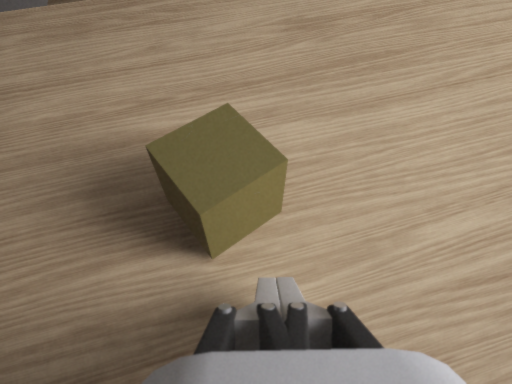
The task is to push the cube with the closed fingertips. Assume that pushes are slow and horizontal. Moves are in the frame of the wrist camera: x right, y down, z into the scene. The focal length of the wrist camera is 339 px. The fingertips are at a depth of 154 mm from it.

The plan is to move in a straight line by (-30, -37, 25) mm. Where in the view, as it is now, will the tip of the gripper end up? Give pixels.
(215, 215)

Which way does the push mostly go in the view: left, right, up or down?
up

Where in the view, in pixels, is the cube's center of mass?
(220, 181)

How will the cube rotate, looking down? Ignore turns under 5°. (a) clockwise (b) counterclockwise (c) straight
a

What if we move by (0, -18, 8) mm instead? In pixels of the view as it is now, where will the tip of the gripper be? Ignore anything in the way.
(274, 257)

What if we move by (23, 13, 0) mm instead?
(325, 329)

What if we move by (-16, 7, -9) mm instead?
(240, 323)
